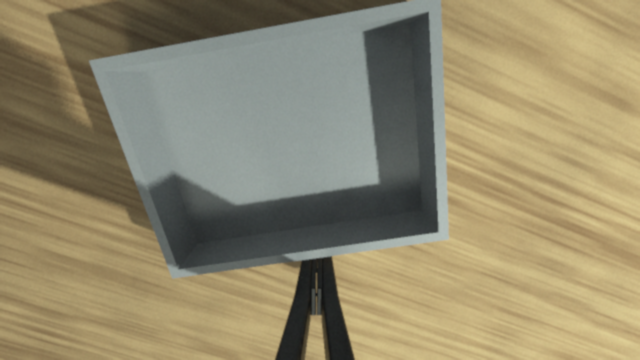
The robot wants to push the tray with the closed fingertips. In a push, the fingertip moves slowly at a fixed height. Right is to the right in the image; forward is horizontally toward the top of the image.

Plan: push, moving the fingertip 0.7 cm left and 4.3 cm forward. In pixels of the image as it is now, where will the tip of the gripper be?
(300, 186)

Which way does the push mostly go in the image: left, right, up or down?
up

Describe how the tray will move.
It slides along with almost no turn.

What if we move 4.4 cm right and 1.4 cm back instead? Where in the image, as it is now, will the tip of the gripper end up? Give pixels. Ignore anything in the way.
(403, 289)
